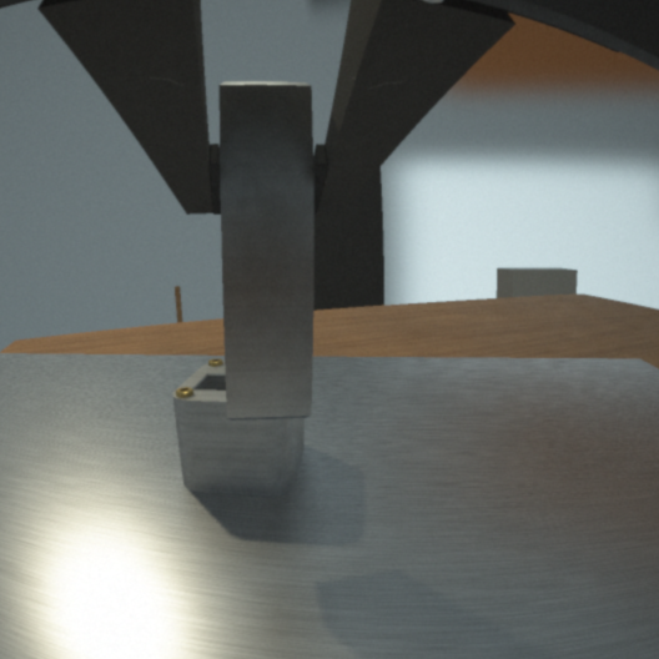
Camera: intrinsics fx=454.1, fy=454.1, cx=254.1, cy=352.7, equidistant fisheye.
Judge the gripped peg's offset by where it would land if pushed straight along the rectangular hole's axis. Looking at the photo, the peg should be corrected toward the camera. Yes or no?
No
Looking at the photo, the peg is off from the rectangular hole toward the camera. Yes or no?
Yes
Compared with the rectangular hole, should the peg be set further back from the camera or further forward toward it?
Further back
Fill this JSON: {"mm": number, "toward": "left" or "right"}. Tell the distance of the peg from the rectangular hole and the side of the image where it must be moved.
{"mm": 10.5, "toward": "left"}
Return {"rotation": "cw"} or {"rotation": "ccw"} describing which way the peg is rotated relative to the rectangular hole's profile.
{"rotation": "ccw"}
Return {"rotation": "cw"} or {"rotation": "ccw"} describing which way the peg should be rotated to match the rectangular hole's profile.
{"rotation": "cw"}
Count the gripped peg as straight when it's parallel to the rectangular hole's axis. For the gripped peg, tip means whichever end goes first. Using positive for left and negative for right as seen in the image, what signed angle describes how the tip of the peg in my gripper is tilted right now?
2°
